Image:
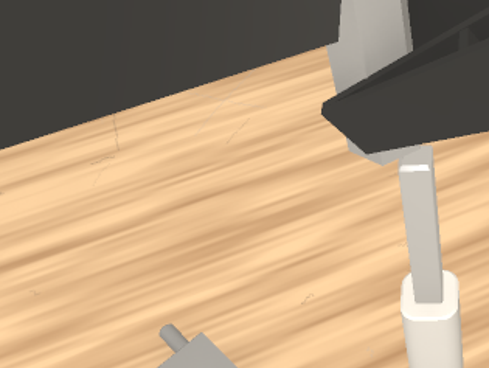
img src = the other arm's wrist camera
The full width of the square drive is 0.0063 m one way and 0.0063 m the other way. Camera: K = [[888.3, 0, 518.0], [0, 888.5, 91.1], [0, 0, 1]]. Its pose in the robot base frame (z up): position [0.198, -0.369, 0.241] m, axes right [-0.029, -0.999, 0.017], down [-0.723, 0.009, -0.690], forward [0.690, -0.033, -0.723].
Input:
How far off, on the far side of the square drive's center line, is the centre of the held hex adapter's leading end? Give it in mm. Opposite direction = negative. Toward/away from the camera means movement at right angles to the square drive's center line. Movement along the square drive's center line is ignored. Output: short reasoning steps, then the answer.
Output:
Bottom at (385,135), square drive at (415,155)
Gap along the axis ≈ 8.5 mm
Pushed straight on, it lands at (389,165)
Its miss has a component of 6.6 px nearer to the camera
Scale that way ≈ 4.07 px/mm
Offset = 6.6 / 4.07 = 1.6 mm
Answer: -1.6
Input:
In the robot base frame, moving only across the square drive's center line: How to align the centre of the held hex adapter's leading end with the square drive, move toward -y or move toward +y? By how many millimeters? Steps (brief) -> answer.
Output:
Move to the right ≈ 4.9 mm, along [0.15, -0.99, 0.00]
Move further from the camera ≈ 1.6 mm, along [0.99, 0.15, 0.00]
y: 4.9 × -0.99 + 1.6 × 0.15 = -4.6 mm
Answer: -y, 4.6 mm
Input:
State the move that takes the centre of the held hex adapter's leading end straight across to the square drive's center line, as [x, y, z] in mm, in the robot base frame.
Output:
[2.4, -4.6, 0.0]
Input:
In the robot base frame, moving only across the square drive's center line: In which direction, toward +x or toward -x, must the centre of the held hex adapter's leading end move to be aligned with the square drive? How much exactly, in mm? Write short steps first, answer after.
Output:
Move to the right ≈ 4.9 mm, along [0.15, -0.99, 0.00]
Move further from the camera ≈ 1.6 mm, along [0.99, 0.15, 0.00]
x: 4.9 × 0.15 + 1.6 × 0.99 = 2.3 mm
Answer: +x, 2.3 mm
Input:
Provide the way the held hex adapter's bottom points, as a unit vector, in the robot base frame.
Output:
[0.00, -0.02, -1.00]
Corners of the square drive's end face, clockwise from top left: (402,144), (429,144), (428,166), (400,166)
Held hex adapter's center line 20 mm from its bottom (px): (372,56)
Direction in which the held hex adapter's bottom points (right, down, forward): [0.00, 0.69, 0.72]
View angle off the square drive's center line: 40 deg
